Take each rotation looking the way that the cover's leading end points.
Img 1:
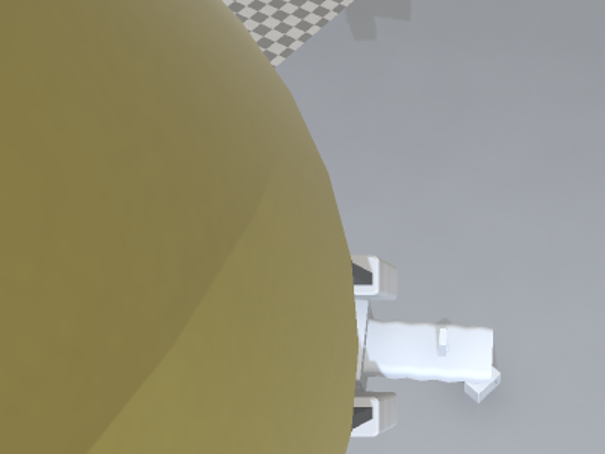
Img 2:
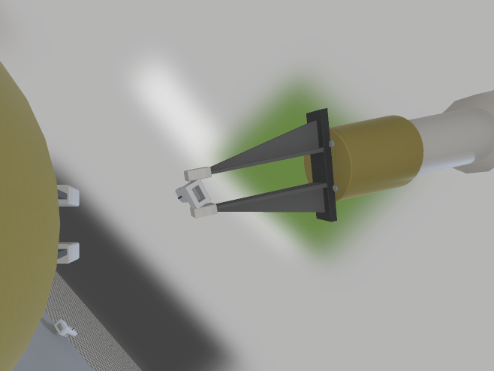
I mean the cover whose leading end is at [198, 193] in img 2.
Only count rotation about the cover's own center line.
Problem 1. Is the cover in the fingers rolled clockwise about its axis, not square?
yes

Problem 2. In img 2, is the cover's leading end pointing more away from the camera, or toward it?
toward
